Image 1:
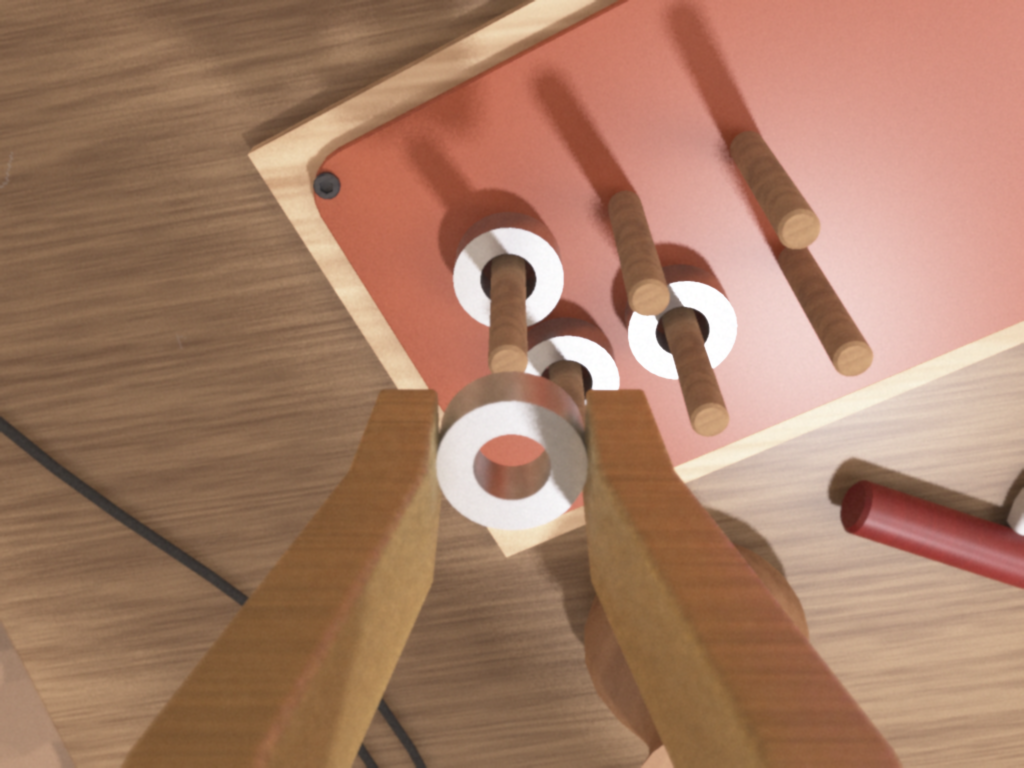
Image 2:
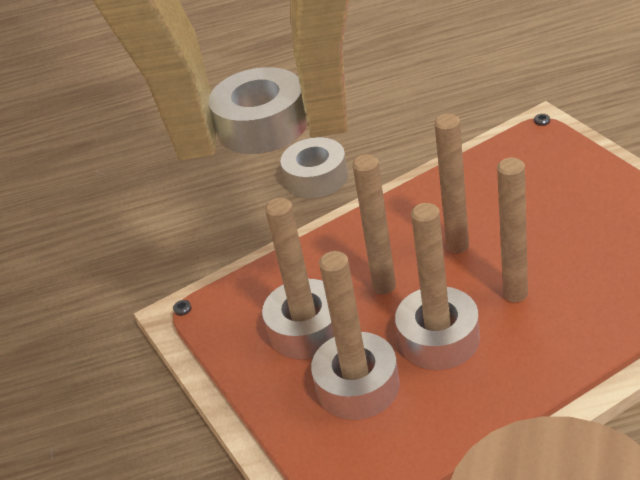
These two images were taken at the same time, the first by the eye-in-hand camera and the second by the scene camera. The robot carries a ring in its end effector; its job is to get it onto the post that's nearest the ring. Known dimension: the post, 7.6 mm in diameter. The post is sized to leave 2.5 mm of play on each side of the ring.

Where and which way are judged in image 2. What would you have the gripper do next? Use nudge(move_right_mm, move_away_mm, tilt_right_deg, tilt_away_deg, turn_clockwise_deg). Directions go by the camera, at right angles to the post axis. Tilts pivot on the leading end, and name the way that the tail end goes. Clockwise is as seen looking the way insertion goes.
nudge(-0.8, -0.3, 0, 0, 0)
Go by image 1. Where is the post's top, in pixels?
[507, 364]
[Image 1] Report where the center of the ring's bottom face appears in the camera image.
[511, 434]
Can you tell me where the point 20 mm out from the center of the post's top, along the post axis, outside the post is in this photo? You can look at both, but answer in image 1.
[507, 417]
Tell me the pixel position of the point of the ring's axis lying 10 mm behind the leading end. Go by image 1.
[511, 465]
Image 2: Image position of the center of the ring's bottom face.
[262, 127]
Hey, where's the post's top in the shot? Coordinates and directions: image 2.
[277, 204]
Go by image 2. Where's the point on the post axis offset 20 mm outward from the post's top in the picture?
[264, 147]
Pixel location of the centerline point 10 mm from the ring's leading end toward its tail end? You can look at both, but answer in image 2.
[255, 95]
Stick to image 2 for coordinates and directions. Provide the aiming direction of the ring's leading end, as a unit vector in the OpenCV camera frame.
[0.15, 0.75, 0.65]
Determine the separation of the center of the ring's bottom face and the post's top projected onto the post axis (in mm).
26.3 mm
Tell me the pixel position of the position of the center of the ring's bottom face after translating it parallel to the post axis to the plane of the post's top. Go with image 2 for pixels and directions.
[280, 203]
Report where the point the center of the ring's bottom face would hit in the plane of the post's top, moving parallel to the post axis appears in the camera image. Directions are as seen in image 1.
[511, 362]
